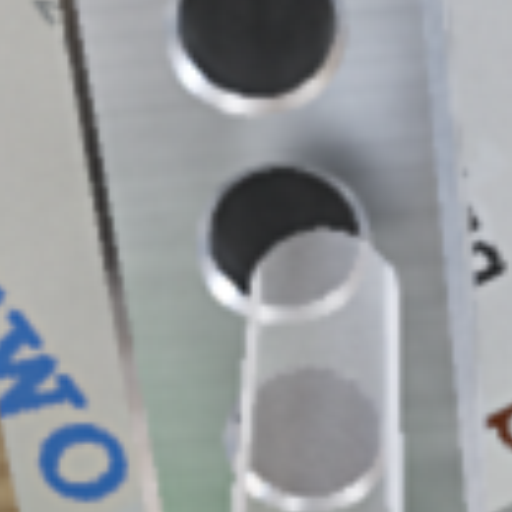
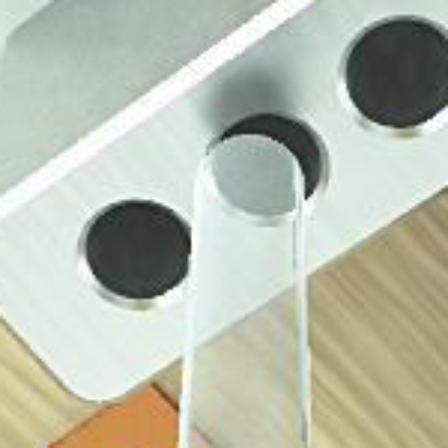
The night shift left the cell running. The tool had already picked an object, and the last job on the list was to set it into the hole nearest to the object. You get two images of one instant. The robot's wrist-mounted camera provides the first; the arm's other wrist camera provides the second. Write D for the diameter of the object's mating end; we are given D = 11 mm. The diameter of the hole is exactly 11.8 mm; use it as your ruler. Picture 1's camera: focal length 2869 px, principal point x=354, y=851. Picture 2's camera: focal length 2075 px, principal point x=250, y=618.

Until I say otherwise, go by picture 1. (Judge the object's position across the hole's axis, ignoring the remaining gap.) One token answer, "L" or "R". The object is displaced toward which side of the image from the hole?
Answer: R

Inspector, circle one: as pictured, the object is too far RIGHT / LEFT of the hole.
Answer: Right

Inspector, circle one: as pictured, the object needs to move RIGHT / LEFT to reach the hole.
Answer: Left
